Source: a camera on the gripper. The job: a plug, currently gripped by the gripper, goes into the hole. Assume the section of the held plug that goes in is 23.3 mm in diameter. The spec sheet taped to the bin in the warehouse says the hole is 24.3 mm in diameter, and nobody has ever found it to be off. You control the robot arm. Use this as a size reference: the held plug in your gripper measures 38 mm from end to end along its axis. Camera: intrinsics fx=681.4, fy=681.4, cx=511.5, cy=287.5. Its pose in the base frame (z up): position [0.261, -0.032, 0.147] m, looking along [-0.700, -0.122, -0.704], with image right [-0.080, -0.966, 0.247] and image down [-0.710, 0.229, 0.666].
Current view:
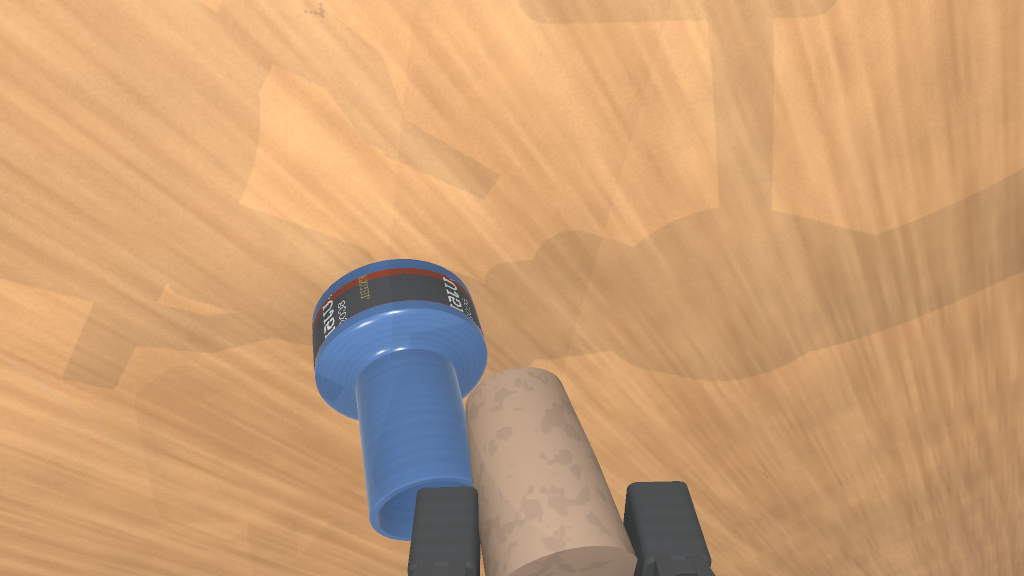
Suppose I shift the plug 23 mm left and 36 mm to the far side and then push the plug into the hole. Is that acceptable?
No. Tilt the plug's back end 2 degrees right, pivoting on its tip. Then make that move, and slide it straight in.
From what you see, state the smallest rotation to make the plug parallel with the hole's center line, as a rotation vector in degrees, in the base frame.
[2, -2, 0]
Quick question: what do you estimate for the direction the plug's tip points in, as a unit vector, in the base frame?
[-0.03, -0.04, -1.00]
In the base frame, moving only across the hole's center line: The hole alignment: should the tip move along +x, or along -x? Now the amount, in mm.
36 mm -x
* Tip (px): (515, 401)
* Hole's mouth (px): (429, 510)
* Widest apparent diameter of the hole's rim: 105 px
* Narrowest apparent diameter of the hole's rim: 52 px
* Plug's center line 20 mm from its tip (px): (538, 487)
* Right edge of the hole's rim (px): (479, 496)
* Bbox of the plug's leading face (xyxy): [465, 367, 563, 432]
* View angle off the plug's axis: 53 degrees
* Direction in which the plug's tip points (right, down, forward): [-0.21, -0.66, 0.73]
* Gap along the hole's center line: 2 mm
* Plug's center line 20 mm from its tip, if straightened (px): (542, 488)
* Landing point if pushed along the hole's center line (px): (512, 394)
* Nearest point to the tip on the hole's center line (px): (430, 517)
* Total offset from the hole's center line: 43 mm
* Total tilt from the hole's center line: 3 degrees
